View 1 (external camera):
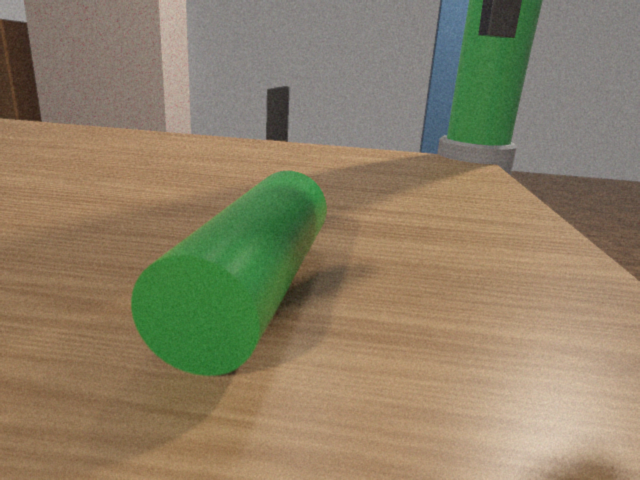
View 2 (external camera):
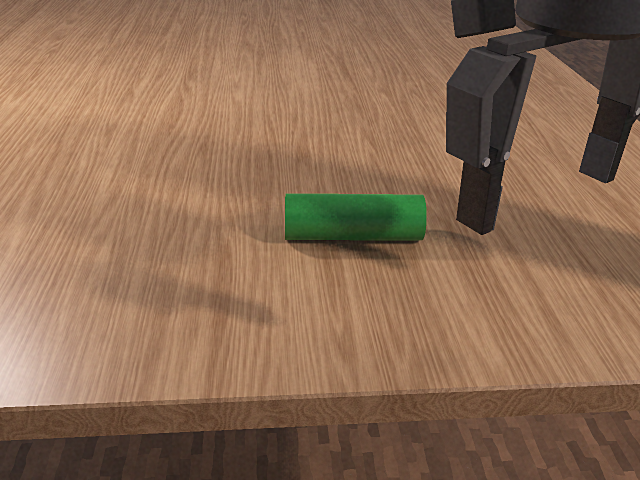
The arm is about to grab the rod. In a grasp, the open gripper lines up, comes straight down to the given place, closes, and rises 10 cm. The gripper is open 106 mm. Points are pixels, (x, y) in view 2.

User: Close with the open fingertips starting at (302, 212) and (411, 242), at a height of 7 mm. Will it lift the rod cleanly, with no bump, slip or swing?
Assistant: No.
